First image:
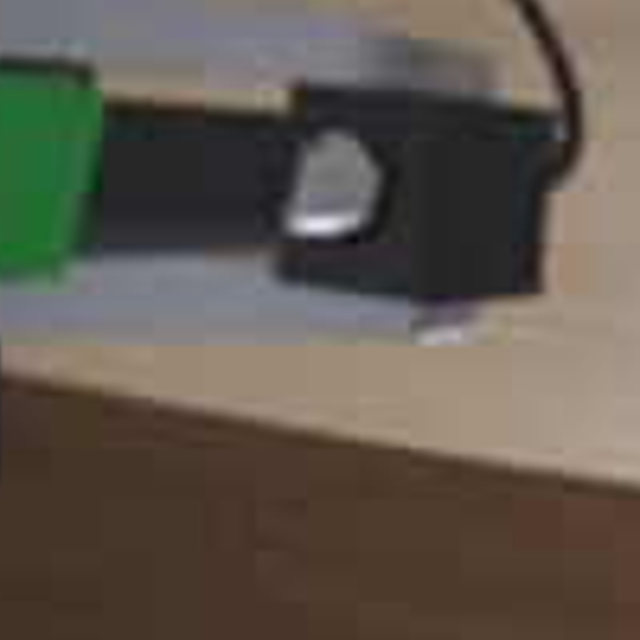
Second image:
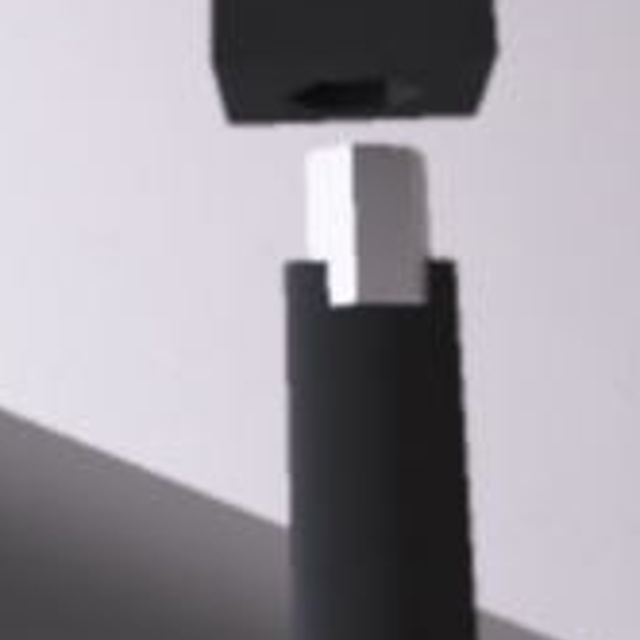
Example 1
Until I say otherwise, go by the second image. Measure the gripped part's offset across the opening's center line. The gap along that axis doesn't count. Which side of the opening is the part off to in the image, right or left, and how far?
Right, 0.8 mm
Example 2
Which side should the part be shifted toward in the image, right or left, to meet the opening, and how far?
Left, 0.8 mm
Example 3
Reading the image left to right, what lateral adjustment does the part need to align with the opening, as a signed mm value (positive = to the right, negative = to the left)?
-0.8 mm
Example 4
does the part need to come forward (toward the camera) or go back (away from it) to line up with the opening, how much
forward, 1.5 mm
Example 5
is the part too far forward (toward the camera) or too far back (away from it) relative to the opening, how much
too far back, 1.5 mm
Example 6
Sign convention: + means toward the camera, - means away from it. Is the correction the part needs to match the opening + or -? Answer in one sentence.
The correction is +.
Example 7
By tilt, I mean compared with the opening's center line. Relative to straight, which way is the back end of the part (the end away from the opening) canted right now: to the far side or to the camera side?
Far side
